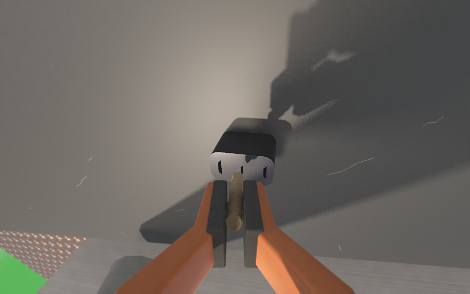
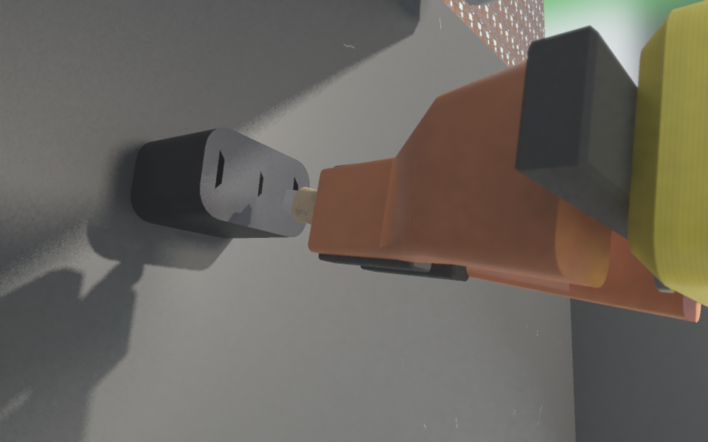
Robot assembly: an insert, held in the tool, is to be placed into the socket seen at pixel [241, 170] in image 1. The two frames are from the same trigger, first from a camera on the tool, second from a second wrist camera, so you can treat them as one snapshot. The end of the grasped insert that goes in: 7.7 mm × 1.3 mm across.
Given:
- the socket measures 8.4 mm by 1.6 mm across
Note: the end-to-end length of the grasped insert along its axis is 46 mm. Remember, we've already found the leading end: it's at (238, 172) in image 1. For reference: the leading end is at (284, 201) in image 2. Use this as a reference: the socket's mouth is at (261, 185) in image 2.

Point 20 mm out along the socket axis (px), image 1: (235, 189)
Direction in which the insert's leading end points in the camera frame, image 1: [0.06, -0.36, 0.93]
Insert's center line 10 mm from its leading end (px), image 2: (305, 205)
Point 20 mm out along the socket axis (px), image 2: (311, 180)
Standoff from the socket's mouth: 10 mm
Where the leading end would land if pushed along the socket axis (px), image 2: (259, 203)
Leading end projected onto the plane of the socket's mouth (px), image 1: (241, 163)
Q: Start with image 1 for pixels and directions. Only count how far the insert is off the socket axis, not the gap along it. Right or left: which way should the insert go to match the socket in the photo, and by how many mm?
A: Right, 2 mm
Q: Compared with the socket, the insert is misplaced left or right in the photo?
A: Left
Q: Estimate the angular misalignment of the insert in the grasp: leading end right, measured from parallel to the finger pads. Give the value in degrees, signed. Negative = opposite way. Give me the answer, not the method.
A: 3.5
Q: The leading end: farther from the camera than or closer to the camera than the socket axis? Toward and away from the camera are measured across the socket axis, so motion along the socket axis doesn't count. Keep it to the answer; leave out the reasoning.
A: Closer
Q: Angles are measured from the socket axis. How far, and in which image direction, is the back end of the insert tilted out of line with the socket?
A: 6.3° to the right
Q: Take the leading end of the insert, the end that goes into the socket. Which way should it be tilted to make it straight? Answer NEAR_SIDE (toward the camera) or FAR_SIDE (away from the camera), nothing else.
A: NEAR_SIDE
